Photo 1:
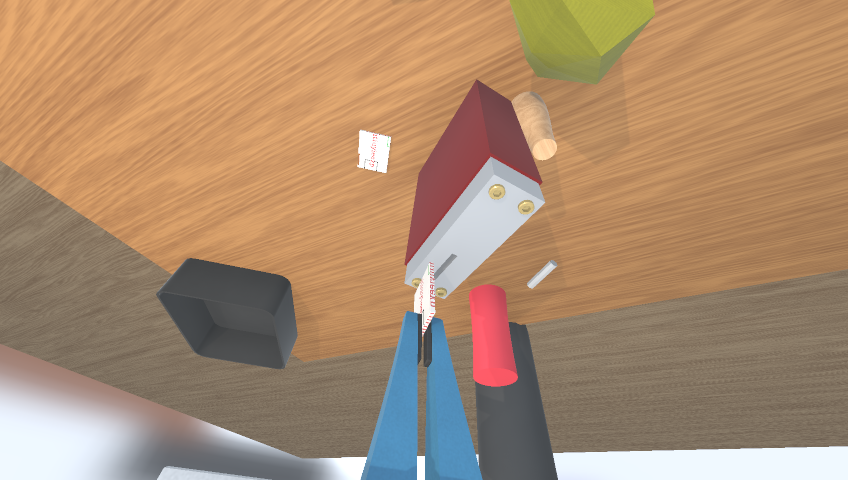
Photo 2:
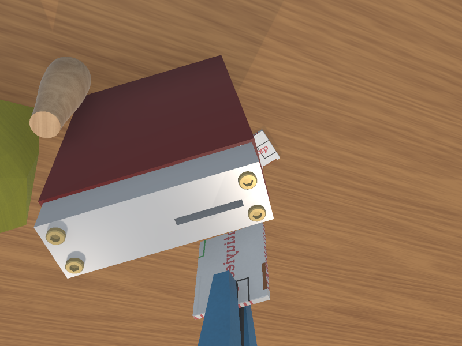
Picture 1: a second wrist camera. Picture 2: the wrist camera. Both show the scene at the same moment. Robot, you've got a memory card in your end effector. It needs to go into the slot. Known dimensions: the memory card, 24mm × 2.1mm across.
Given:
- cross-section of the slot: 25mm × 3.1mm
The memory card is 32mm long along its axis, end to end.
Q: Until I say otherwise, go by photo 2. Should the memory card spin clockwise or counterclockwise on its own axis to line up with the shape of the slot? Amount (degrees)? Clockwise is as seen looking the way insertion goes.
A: 10° clockwise

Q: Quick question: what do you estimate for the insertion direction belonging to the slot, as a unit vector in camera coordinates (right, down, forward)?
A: [-0.13, -0.52, 0.84]

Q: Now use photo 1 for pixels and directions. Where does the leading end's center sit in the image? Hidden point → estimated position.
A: (423, 279)

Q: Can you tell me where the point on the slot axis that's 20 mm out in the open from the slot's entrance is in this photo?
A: (440, 300)

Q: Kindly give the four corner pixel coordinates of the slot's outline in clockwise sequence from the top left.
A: (452, 253), (457, 255), (432, 282), (427, 280)

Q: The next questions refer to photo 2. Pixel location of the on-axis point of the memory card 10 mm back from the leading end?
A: (231, 254)

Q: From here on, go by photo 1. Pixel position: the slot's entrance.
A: (441, 268)

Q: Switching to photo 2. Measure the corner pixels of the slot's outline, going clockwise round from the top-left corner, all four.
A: (174, 218), (241, 199), (243, 206), (176, 225)

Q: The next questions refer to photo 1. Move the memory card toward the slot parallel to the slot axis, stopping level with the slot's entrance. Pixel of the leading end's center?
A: (424, 270)

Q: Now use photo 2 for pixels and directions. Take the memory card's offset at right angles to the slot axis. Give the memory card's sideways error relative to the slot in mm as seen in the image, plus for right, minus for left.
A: +6.5 mm

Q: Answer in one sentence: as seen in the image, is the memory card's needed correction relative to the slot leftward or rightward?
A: Its needed correction is leftward.

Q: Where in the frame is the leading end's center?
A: (231, 233)

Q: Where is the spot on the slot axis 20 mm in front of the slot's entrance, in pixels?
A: (215, 249)

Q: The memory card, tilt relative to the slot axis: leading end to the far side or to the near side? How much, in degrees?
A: 2° to the near side

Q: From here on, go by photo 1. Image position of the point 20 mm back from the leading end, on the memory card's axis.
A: (423, 309)

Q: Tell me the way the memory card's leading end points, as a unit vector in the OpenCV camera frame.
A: [0.02, -0.57, 0.82]

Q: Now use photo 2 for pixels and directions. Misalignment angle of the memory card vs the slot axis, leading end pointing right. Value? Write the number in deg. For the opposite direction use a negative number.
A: 9

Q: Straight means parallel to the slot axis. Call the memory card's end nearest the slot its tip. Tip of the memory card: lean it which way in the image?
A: Left

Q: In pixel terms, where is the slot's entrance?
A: (209, 212)

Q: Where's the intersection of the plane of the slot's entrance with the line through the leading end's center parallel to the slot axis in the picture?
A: (229, 222)

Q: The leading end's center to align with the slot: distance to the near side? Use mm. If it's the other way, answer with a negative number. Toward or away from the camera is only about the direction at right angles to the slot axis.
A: 6.4
